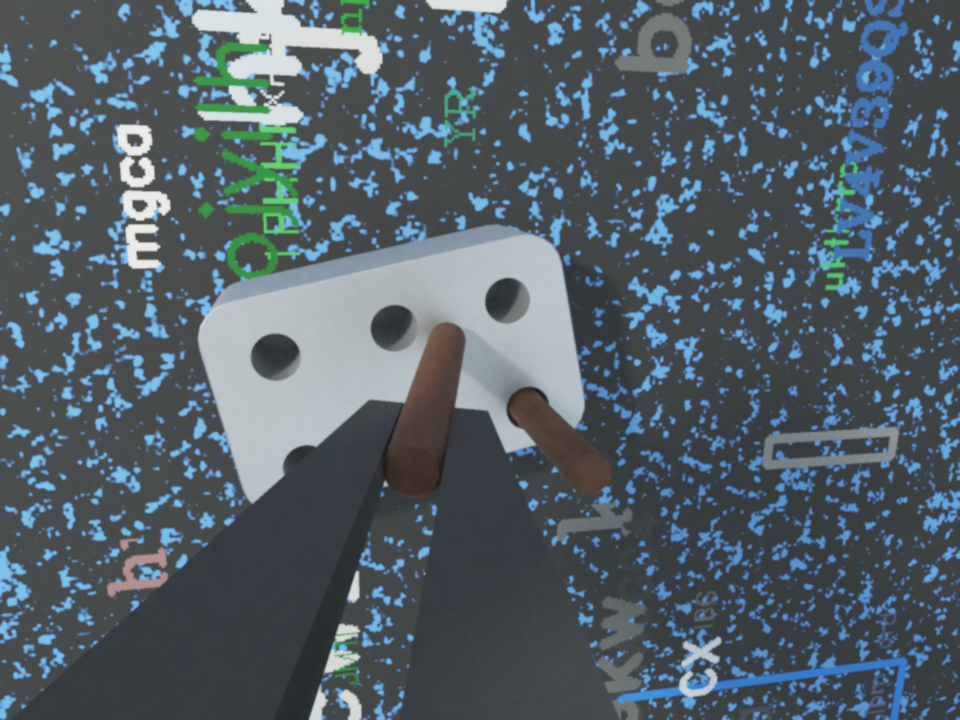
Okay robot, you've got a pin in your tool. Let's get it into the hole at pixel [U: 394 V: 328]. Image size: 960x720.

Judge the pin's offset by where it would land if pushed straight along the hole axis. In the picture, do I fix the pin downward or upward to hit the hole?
Fix it upward in the picture.
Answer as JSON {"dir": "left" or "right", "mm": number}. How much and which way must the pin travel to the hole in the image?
{"dir": "left", "mm": 12}
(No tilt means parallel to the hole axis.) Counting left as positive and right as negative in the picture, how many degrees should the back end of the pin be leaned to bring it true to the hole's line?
-13.9°
